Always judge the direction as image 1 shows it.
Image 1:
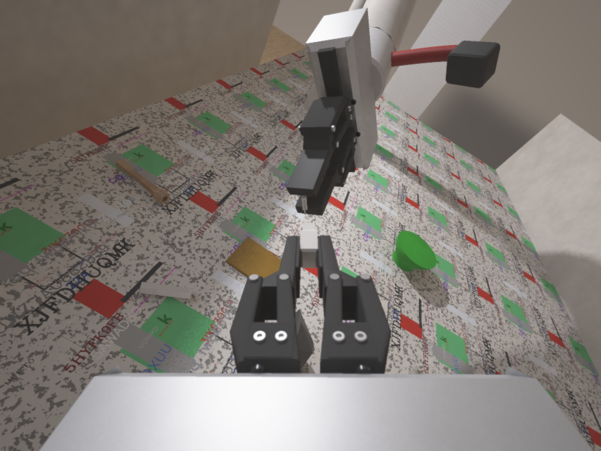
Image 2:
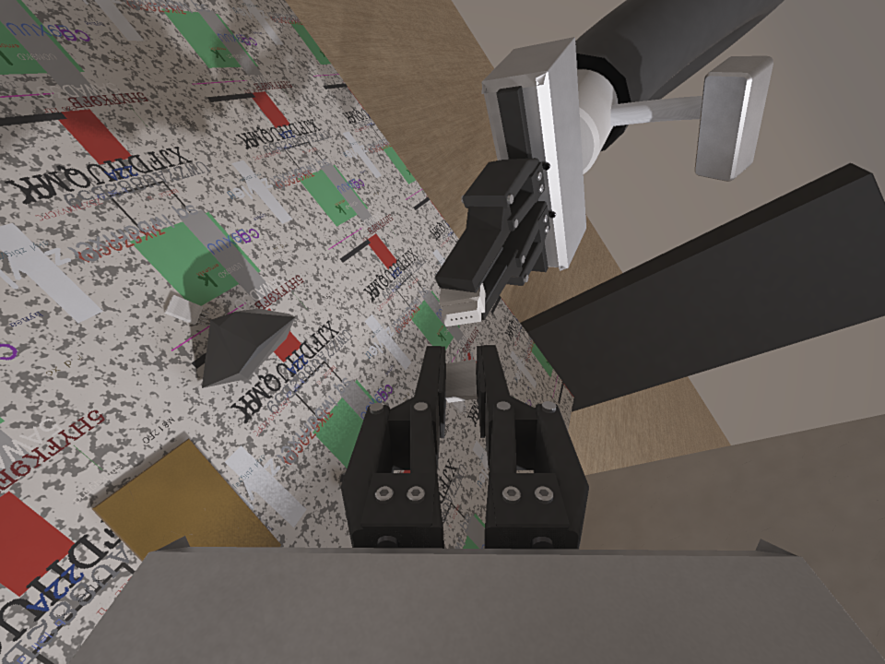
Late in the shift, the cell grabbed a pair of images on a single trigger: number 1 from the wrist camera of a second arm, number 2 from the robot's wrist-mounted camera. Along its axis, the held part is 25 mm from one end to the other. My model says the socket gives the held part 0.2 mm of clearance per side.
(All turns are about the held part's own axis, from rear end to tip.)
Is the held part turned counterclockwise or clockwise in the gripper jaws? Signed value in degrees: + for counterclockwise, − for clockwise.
-12
